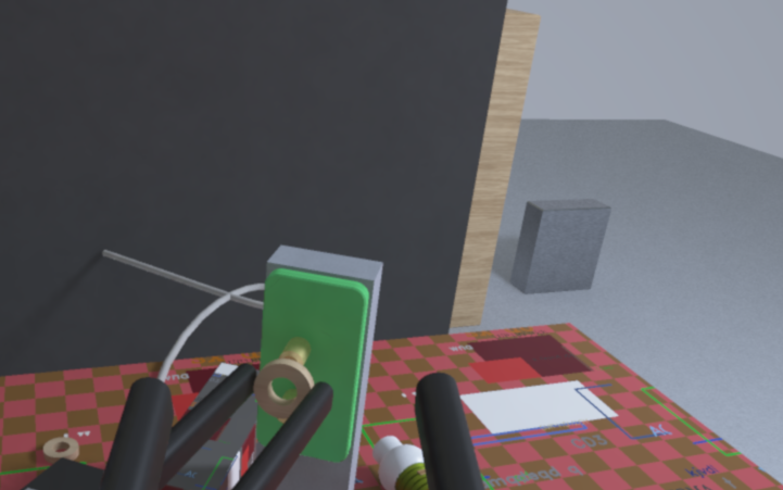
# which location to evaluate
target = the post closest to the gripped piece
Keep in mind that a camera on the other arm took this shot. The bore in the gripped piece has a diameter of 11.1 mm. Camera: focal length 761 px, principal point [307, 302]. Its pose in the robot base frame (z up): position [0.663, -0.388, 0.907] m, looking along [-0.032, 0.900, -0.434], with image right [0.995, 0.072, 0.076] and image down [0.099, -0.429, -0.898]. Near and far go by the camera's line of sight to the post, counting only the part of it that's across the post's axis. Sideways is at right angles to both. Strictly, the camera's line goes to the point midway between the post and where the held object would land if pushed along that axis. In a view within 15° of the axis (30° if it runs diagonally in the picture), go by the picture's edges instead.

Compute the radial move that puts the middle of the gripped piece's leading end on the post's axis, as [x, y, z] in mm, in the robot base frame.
[-3.0, 0.6, 0.0]

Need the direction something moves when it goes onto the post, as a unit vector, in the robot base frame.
[0.18, 0.98, 0.00]

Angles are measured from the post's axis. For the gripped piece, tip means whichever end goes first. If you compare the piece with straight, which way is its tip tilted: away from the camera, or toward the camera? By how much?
Away from the camera, 8 degrees

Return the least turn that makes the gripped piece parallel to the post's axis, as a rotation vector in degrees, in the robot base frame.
[8, -2, -1]
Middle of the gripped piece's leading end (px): [286, 385]
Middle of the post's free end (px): [289, 363]
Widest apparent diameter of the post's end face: 17 px
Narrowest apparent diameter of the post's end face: 15 px
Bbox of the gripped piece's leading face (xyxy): [258, 358, 314, 412]
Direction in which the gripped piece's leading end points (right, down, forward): [0.22, -0.27, 0.94]
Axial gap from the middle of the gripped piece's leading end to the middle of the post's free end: 16 mm
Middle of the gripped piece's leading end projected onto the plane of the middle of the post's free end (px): [297, 365]
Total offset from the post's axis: 3 mm
